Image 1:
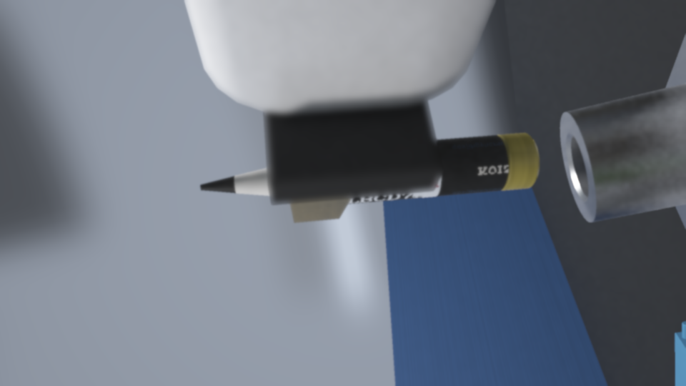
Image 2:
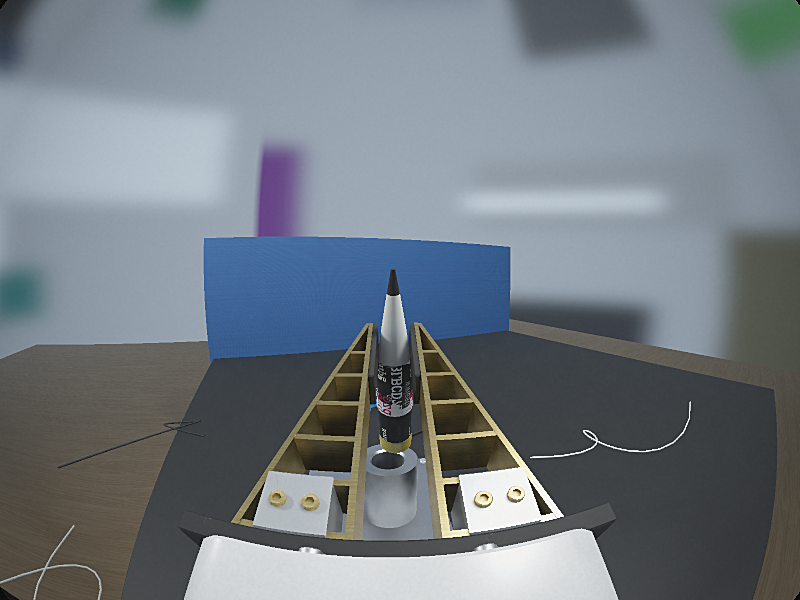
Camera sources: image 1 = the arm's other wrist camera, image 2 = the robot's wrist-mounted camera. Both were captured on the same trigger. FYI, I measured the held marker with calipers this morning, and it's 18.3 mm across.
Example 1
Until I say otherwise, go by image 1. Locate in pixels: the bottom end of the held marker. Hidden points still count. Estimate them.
(527, 160)
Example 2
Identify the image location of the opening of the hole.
(576, 167)
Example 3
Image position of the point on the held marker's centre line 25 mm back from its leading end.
(454, 166)
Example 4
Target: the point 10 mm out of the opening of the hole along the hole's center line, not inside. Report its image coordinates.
(544, 174)
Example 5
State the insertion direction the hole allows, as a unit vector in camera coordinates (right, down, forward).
[0.95, -0.22, -0.21]
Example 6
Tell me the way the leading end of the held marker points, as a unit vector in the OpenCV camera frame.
[0.99, -0.08, 0.10]
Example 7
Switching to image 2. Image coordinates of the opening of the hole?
(387, 458)
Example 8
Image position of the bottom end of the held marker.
(395, 442)
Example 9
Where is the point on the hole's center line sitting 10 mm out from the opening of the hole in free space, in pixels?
(387, 445)
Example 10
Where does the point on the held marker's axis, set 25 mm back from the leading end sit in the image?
(395, 413)
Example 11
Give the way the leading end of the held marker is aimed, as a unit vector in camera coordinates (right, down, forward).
[0.00, 0.91, 0.41]
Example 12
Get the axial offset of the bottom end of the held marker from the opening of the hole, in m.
0.0144
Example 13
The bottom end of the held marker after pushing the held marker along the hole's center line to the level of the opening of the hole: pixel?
(395, 461)
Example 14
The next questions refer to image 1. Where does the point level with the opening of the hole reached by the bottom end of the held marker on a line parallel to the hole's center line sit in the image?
(573, 150)
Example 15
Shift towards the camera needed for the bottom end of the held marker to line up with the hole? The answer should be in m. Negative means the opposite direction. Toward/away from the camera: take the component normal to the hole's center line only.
-0.0009
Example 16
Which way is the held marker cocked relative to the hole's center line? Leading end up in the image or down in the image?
down
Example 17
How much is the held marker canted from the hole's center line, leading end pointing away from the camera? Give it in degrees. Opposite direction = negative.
18
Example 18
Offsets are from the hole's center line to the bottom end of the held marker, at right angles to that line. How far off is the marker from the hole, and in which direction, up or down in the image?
5.6 mm up
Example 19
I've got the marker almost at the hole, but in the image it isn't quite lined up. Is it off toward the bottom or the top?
top
